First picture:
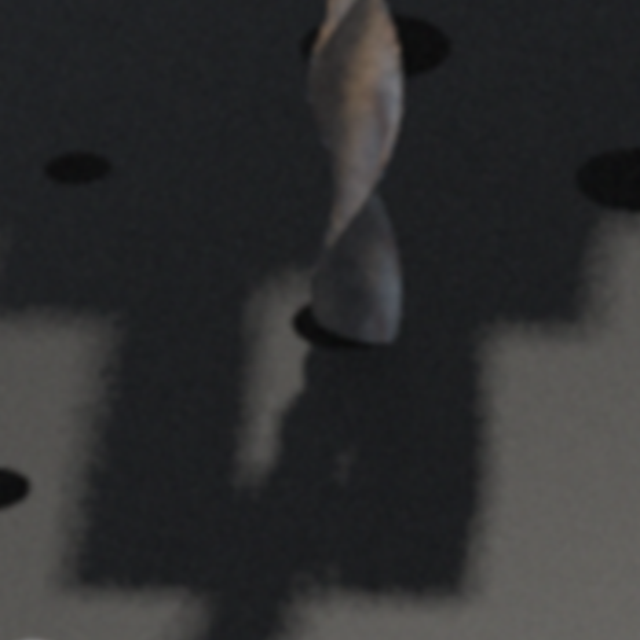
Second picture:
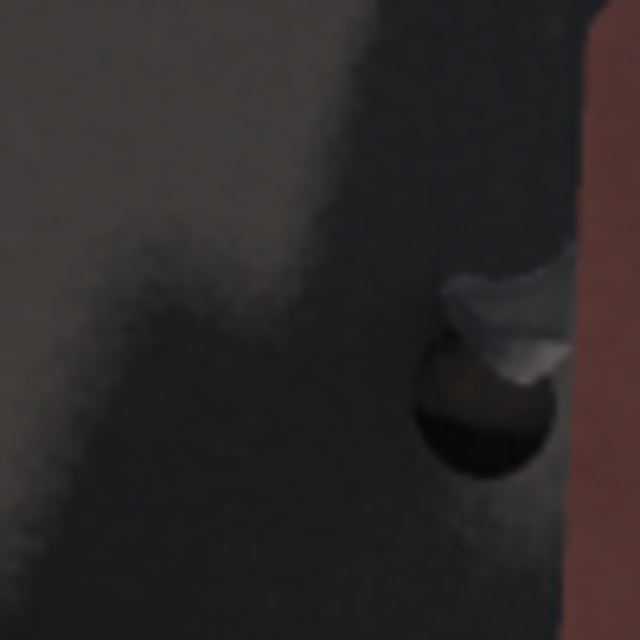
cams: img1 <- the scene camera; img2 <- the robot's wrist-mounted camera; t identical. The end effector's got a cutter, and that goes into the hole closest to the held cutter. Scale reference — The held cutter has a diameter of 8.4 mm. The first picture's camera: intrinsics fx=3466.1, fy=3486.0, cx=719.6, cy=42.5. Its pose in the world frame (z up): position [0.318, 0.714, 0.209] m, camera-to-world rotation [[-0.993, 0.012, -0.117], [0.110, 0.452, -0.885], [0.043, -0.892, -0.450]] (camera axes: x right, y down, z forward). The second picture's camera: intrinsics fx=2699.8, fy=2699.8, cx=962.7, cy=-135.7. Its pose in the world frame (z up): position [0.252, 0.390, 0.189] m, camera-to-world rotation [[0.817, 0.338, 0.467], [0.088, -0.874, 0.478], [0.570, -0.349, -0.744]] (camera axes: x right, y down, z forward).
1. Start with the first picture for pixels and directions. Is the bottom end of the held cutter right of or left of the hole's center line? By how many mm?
1.2 mm right
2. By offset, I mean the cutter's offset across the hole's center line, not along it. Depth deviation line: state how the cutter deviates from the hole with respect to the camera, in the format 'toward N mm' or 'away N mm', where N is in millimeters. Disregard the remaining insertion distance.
toward 3.8 mm
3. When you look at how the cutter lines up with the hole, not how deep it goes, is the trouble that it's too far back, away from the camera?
No
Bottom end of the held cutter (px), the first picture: (355, 326)
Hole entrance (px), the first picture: (343, 322)
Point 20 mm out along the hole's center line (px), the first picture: (341, 131)
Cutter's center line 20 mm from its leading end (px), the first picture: (354, 133)
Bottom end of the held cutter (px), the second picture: (491, 329)
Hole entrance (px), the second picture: (484, 400)
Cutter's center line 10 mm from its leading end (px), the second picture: (567, 291)
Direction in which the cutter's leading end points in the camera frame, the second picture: [-0.57, 0.35, 0.74]
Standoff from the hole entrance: 1.8 mm
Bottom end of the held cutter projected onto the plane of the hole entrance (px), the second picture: (478, 335)
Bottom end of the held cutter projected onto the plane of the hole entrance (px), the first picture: (356, 343)
